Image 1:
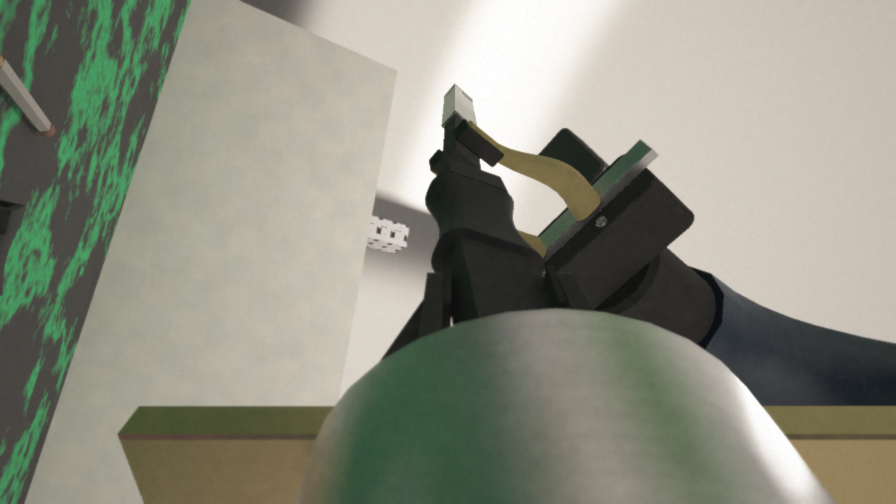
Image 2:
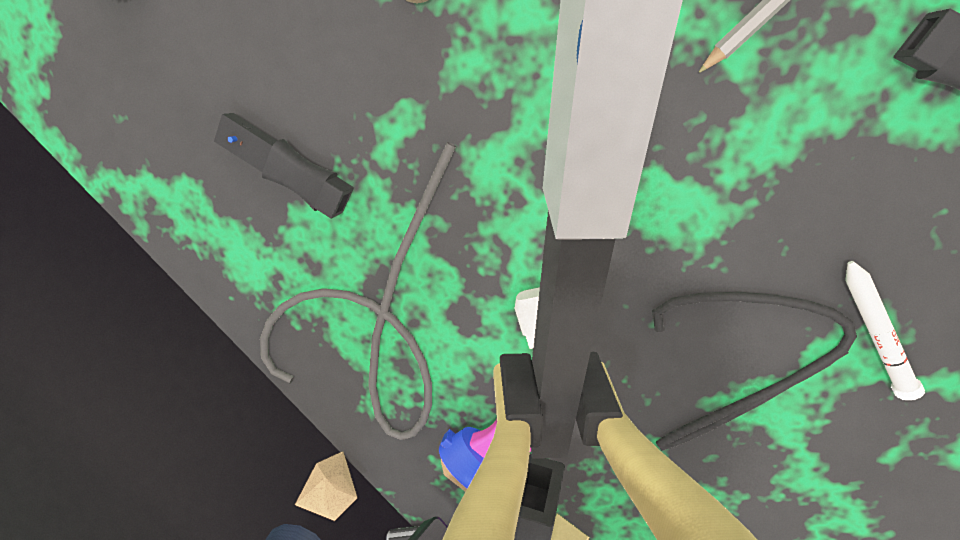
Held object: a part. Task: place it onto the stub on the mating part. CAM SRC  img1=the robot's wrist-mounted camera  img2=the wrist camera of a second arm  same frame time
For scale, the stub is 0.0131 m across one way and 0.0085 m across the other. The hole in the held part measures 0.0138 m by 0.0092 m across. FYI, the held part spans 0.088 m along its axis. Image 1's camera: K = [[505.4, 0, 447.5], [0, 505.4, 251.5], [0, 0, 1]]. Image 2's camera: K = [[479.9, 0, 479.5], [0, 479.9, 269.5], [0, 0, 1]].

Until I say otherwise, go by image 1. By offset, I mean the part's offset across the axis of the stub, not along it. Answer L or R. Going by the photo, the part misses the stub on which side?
R

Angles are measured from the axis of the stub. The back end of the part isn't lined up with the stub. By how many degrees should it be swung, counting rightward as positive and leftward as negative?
-5°

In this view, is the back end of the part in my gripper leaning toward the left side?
No

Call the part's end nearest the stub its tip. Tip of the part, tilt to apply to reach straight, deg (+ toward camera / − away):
-2°

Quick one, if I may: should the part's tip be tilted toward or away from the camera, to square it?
Away

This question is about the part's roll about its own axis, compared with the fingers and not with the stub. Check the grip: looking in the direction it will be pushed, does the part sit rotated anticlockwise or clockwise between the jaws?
It sits rotated clockwise between the jaws.

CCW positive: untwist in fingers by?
+21°

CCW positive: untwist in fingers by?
+21°

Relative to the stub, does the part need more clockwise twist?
Yes.

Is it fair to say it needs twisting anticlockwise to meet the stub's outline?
No

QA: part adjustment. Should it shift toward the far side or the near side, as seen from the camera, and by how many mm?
Far side, 1.1 mm
